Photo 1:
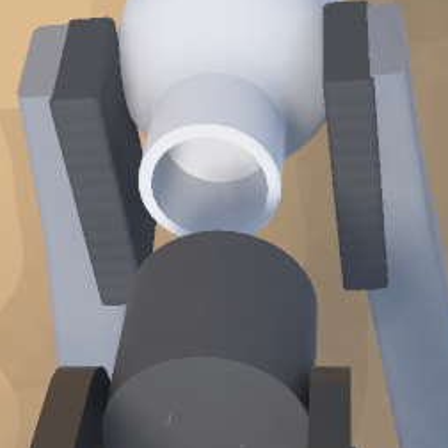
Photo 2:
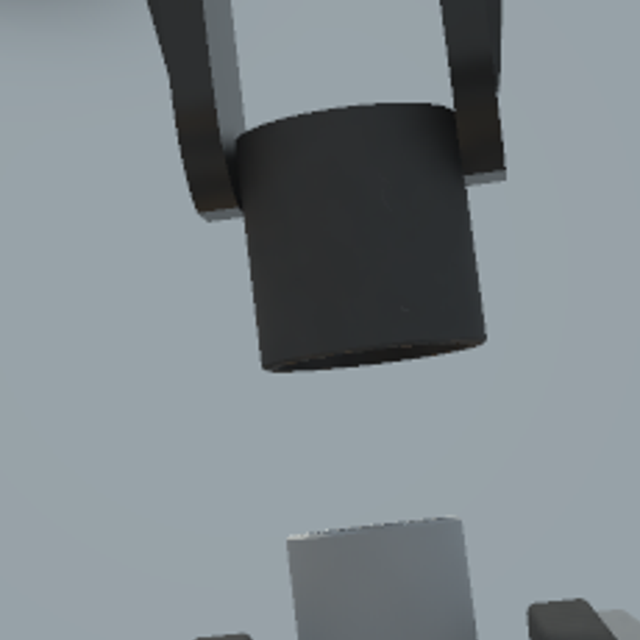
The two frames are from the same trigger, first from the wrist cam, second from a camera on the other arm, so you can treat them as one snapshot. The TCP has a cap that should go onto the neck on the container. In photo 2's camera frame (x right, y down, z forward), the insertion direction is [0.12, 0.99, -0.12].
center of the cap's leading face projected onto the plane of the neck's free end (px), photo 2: [395, 524]
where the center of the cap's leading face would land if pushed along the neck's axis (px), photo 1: [233, 228]
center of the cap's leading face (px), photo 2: [374, 357]

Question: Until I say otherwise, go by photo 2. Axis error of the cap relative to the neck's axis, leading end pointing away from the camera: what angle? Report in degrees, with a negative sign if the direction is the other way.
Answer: 0
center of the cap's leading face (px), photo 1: [223, 306]

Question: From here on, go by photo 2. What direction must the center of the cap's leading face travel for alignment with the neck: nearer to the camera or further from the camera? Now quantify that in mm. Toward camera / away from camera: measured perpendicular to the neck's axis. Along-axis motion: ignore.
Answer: further, 5.9 mm

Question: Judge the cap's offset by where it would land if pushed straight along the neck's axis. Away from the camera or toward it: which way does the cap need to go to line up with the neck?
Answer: away
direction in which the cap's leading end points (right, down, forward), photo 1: [-0.01, -0.62, 0.79]
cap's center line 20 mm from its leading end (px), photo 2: [347, 145]

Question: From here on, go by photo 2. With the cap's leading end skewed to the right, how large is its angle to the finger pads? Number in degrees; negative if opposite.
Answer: 0
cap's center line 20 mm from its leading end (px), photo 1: [209, 427]
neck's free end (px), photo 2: [373, 526]
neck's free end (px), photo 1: [209, 187]
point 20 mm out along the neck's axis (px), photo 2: [346, 316]
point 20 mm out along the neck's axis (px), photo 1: [194, 289]
